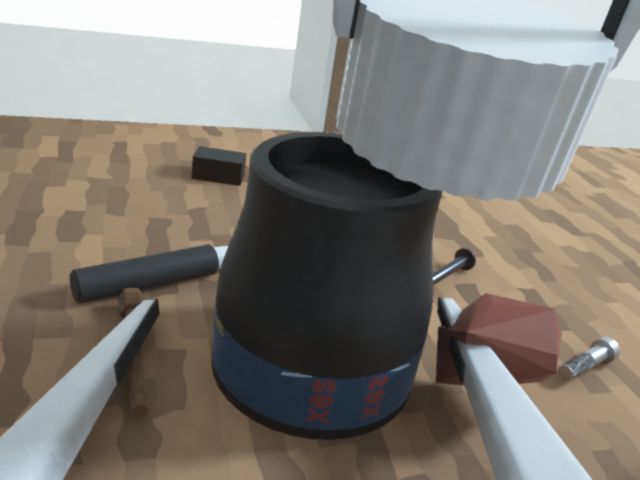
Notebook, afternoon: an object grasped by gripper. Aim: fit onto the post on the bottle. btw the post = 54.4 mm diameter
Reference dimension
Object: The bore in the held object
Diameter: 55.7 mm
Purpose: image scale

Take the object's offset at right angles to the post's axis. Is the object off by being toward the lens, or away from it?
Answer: Toward the lens, 1.1 mm.
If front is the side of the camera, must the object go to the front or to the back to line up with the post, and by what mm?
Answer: To the back, 1.1 mm.
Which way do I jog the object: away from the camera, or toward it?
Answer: away
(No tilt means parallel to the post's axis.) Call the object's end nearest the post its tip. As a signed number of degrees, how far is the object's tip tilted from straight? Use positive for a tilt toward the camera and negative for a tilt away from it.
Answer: -6°
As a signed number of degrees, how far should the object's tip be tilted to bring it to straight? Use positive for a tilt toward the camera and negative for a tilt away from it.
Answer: +6°
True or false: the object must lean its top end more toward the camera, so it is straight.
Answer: False
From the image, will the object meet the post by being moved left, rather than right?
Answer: Yes
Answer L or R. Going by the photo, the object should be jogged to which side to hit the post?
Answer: L
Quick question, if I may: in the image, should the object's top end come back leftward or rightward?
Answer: It should come back 2° leftward.
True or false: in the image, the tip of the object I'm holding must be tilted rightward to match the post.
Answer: True
